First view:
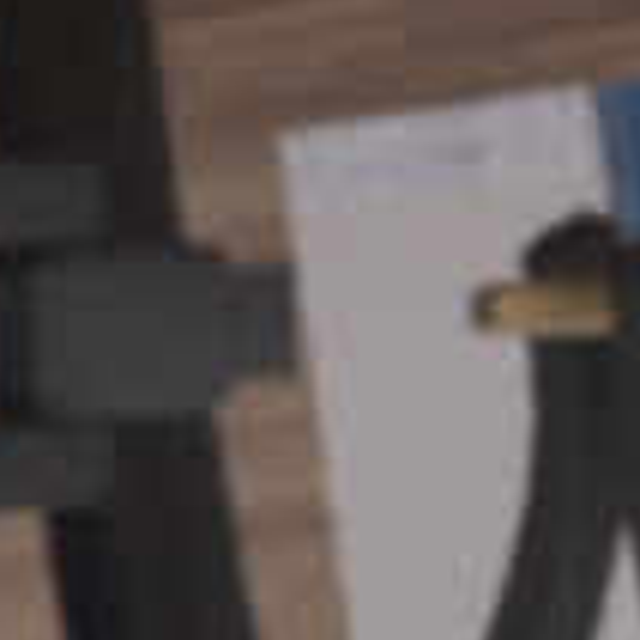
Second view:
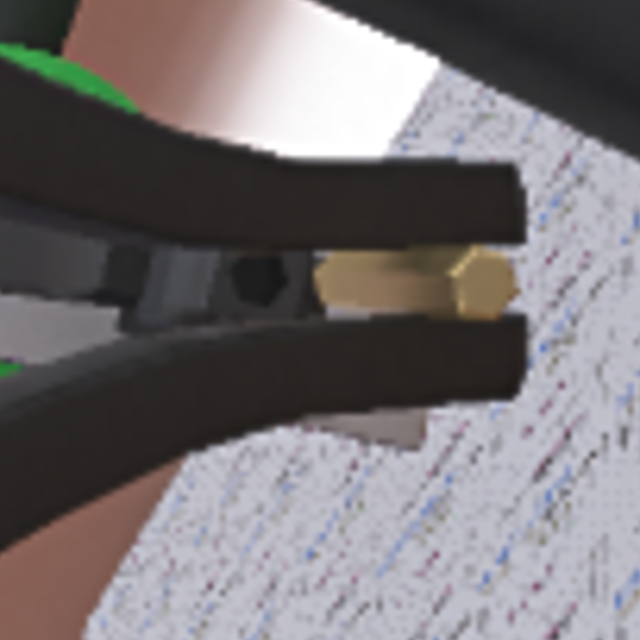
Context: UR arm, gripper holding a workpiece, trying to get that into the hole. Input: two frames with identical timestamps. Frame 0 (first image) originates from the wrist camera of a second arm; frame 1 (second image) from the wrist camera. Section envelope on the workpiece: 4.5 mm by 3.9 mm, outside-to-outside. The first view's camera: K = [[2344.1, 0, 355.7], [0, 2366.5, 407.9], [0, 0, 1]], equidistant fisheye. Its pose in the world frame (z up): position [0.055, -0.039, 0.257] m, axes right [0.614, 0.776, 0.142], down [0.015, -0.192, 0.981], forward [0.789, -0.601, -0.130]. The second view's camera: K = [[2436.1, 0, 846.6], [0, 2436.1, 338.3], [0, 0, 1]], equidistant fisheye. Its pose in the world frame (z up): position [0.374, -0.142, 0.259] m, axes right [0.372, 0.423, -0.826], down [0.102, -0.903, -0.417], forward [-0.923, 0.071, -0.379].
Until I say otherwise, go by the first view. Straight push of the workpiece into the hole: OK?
Yes. It's lined up and straight, so push it straight in.

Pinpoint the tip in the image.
(483, 310)

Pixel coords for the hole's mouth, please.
(262, 321)

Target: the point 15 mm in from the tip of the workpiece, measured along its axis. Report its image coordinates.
(597, 303)

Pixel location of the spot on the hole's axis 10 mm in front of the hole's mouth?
(357, 316)

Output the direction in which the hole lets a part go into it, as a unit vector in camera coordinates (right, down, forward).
[-0.68, 0.06, -0.73]

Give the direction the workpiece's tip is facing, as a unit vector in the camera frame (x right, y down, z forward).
[-0.68, 0.07, -0.73]

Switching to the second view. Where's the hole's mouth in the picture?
(259, 276)

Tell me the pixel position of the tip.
(342, 279)

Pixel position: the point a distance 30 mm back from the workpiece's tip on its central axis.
(484, 283)

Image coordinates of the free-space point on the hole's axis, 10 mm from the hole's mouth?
(290, 278)

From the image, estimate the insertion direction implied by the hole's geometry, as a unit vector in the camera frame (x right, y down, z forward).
[-0.46, -0.03, 0.89]

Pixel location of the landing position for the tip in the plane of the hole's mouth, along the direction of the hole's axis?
(259, 276)

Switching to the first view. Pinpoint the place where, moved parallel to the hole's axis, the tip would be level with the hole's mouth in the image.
(262, 321)
